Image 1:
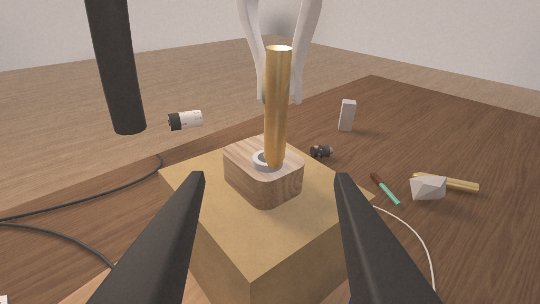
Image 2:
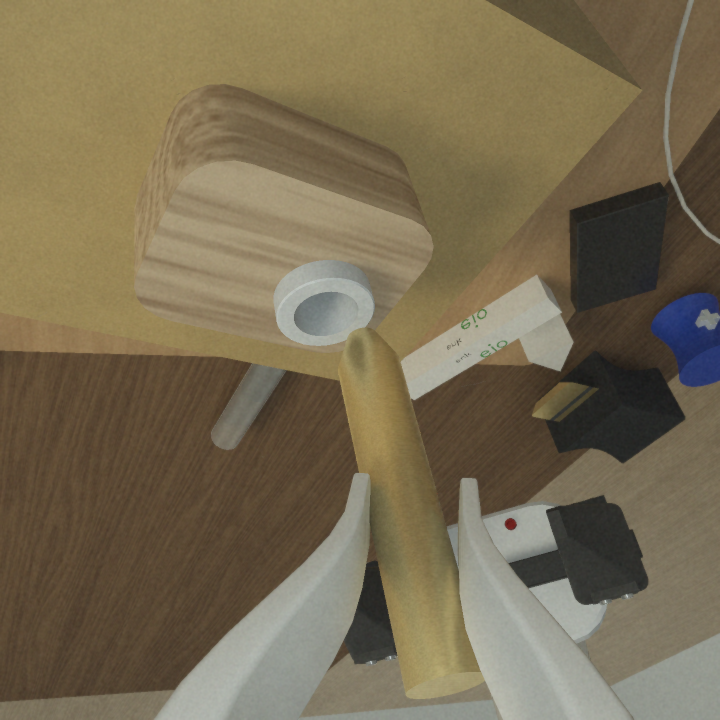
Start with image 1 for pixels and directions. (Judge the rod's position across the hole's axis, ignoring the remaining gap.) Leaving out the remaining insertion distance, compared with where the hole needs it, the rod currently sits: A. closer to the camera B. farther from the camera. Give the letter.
A
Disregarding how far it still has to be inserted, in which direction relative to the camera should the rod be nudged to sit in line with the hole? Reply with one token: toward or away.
away
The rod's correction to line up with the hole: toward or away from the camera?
Away
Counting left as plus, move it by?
5.0 mm
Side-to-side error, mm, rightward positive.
5.0 mm
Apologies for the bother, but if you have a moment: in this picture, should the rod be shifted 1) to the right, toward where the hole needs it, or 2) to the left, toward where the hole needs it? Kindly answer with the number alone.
2
